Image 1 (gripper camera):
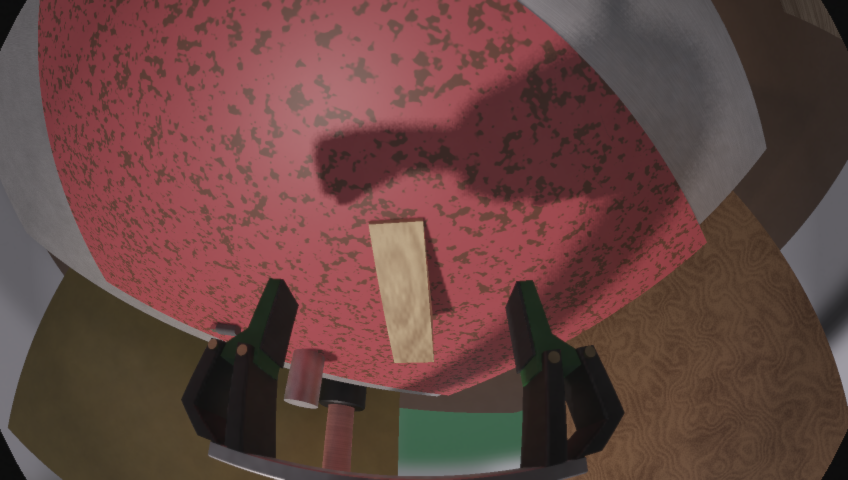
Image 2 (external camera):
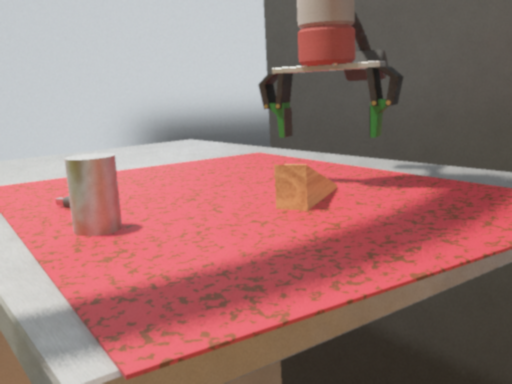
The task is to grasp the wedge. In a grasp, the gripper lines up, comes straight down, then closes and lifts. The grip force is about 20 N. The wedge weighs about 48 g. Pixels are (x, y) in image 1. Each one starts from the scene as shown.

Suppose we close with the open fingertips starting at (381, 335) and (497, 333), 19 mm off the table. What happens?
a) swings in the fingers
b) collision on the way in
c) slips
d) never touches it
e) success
e

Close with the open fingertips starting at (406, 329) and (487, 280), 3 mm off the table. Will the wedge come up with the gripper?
No

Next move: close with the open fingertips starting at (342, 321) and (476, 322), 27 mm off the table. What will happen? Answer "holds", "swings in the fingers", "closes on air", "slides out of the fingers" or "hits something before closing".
holds

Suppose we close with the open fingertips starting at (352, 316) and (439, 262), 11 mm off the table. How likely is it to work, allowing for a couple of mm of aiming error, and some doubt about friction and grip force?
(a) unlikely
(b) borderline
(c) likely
b

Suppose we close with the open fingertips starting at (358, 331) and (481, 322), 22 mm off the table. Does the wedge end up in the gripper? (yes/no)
yes

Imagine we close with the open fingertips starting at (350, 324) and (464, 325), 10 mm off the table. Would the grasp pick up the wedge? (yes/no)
yes
